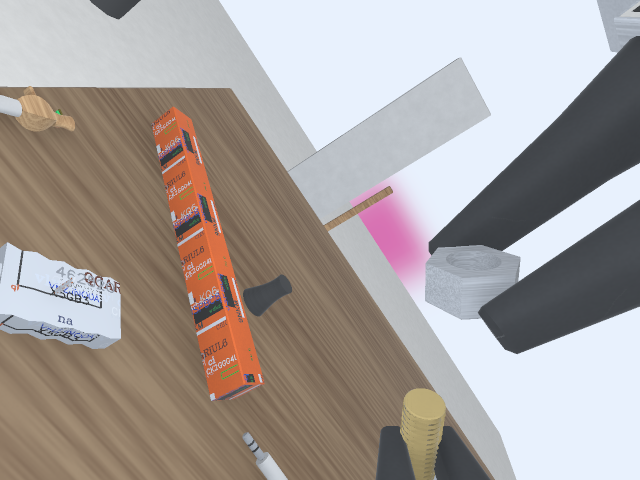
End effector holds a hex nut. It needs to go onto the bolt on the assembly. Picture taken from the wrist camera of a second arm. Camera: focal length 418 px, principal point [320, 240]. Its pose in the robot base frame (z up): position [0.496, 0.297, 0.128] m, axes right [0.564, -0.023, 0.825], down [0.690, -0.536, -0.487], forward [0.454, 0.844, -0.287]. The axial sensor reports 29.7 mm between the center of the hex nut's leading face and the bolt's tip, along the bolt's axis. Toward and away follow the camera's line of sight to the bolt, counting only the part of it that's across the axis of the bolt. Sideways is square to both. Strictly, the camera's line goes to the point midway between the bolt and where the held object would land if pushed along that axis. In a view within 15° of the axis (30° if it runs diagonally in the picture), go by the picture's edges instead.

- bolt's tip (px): [424, 402]
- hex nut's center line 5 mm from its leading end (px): [472, 276]
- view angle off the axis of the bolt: 46 deg
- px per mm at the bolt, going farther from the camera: 3.1
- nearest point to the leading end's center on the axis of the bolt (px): [440, 294]
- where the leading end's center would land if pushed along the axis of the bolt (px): [451, 408]
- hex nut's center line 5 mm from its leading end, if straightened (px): [474, 277]
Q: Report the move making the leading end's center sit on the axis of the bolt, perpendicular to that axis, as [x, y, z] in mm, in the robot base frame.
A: [-3.0, 1.9, -4.8]
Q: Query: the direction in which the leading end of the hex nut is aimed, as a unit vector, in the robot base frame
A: [0.83, -0.24, -0.50]
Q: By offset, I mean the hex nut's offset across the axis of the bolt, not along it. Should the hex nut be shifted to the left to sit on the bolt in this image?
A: Yes
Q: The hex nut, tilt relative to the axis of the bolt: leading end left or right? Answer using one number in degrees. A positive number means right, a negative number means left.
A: +6
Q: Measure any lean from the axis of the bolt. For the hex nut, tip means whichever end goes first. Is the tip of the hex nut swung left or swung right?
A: It's swung right.
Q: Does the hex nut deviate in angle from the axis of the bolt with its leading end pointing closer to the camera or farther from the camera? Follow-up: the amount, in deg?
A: 4 deg closer
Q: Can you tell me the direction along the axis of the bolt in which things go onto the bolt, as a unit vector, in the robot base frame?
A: [0.82, -0.13, -0.56]
